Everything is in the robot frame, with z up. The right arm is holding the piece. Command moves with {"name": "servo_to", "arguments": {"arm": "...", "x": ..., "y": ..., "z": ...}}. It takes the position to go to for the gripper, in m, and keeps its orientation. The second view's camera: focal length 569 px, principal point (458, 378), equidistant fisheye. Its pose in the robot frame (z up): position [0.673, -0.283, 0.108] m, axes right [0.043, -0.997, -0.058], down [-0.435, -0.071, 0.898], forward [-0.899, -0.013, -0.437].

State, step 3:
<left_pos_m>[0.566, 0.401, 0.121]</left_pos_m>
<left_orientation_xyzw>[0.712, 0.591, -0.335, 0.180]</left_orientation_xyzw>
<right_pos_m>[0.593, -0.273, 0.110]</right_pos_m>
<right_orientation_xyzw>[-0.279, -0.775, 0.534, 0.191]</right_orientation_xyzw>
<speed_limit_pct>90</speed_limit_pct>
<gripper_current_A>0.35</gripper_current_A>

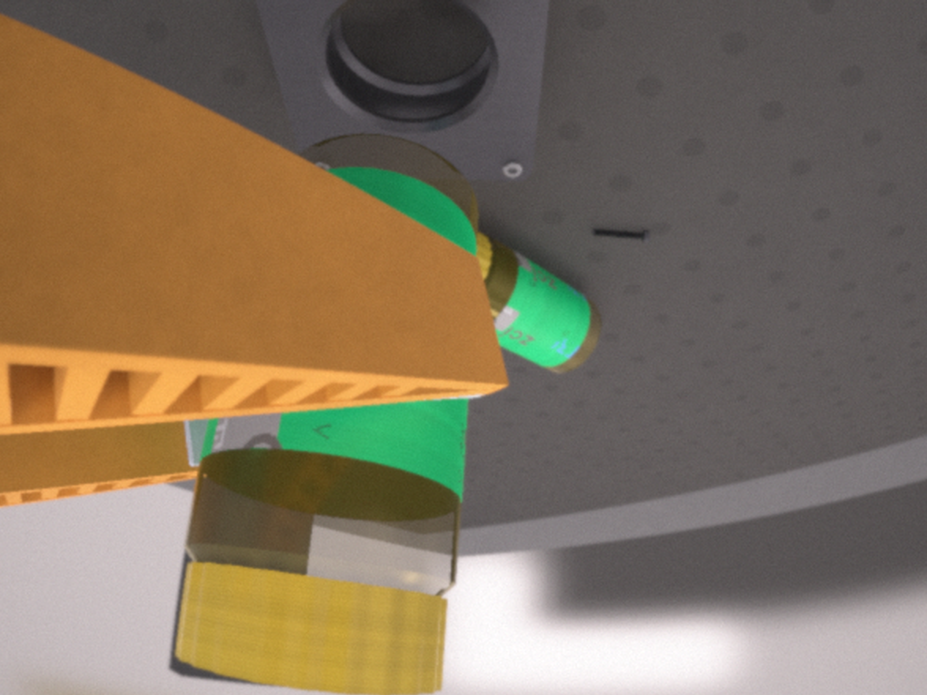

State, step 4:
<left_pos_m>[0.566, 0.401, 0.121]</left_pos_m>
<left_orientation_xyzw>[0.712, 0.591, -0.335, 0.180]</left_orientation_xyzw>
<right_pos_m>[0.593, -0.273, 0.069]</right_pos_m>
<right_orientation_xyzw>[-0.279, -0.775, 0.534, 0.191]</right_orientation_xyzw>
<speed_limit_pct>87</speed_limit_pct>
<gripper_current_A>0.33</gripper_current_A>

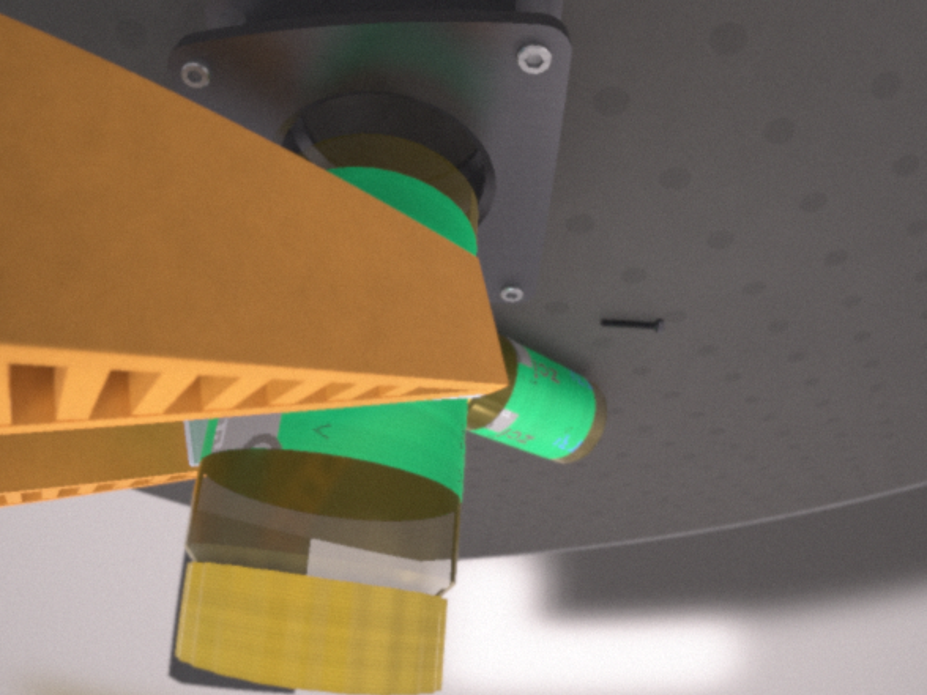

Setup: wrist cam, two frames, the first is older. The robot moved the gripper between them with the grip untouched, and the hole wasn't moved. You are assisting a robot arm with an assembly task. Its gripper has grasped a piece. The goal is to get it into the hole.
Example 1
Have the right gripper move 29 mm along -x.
{"name": "servo_to", "arguments": {"arm": "right", "x": 0.564, "y": -0.273, "z": 0.069}}
